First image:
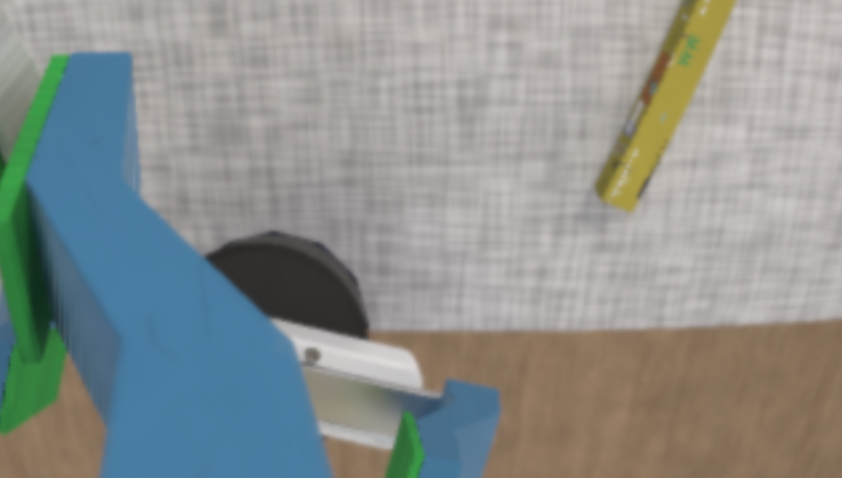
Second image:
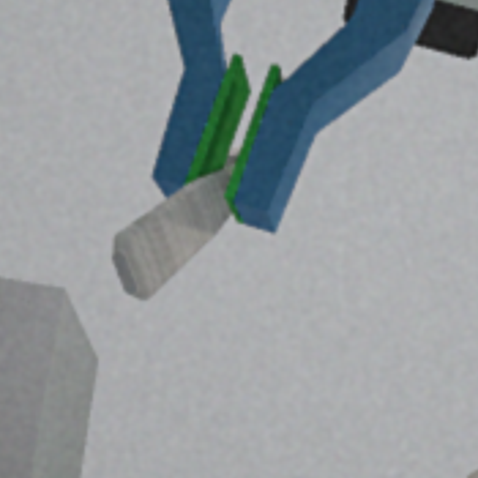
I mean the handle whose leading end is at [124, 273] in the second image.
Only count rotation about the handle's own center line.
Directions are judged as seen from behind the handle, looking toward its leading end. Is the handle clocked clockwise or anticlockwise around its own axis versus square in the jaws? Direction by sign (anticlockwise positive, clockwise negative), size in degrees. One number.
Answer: -32
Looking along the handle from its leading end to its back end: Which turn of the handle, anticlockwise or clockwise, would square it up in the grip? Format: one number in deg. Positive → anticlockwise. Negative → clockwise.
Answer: -32
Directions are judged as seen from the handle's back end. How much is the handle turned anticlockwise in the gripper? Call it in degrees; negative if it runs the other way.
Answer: -32
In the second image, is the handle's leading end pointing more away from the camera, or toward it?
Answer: toward
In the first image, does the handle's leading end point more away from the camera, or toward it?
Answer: away
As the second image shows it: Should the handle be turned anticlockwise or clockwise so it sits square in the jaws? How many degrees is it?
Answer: clockwise, 32°
